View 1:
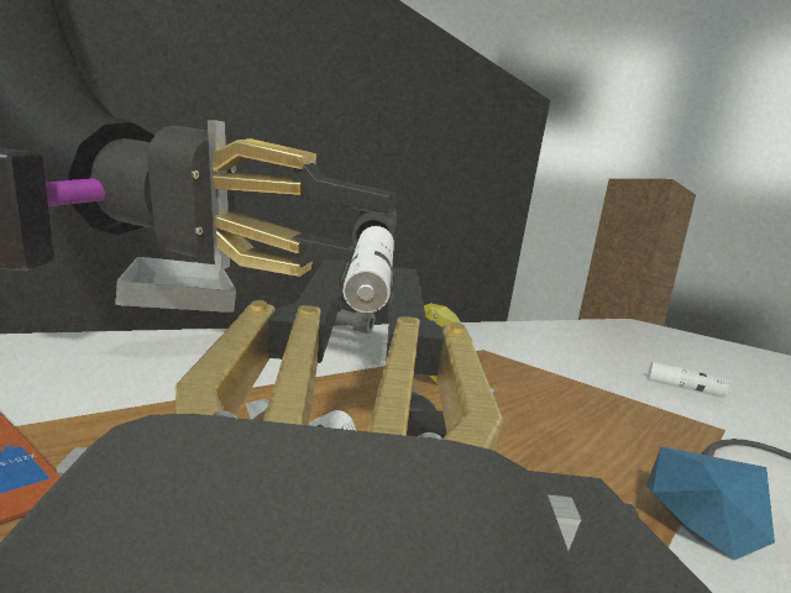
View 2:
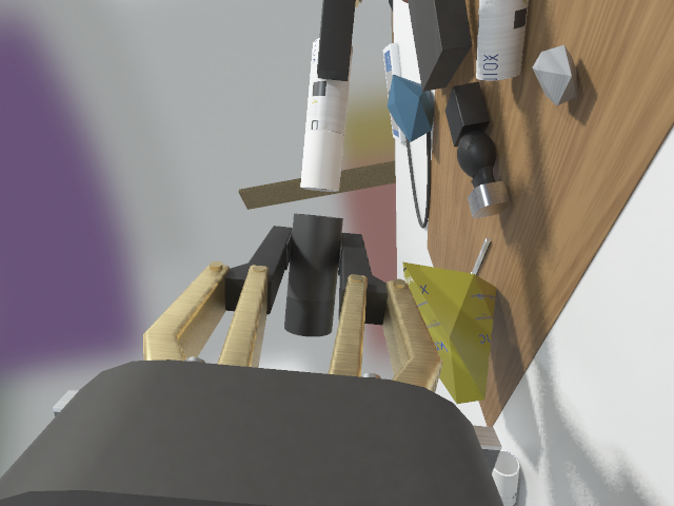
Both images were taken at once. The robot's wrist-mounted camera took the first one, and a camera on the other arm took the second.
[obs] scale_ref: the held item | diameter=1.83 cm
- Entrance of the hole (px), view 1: [373, 237]
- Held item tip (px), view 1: [376, 243]
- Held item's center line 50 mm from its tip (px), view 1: [369, 277]
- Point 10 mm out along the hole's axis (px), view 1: [372, 242]
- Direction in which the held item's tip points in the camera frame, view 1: [0.02, -0.40, 0.92]
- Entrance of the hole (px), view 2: [318, 216]
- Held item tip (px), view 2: [319, 190]
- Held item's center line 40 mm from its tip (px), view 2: [327, 102]
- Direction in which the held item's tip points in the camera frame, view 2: [-0.10, 0.99, 0.11]
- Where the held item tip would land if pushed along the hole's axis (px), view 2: [317, 215]
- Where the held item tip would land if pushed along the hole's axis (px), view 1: [377, 236]
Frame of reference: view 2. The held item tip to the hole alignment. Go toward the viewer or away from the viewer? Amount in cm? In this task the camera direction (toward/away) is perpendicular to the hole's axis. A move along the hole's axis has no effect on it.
Toward, 0.23 cm
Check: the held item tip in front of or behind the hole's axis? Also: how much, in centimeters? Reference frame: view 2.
Behind, 0.23 cm
